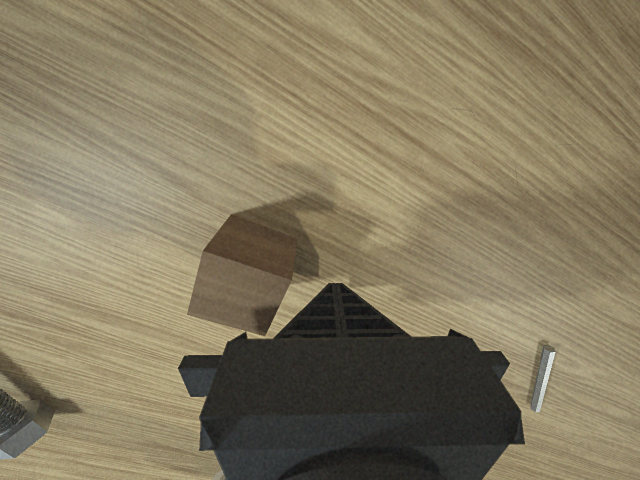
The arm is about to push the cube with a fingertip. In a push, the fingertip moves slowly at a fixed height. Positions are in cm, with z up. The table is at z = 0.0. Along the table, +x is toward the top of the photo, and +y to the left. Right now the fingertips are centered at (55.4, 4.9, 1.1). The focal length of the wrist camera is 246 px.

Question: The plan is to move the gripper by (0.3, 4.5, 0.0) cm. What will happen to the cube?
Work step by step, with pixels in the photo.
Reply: The push goes from (335, 293) to (250, 289).
In the photo, it goes mostly left.
The center of mass is at (247, 272). Projected to the push's height, it's at (250, 265).
The push's line passes below the center of mass.
Pushing left, below the center of mass, turns it clockwise.
Answer: It slides, and turns clockwise by about 55° (seen from above).

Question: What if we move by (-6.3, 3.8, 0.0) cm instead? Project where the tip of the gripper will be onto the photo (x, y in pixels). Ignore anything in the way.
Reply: (274, 367)
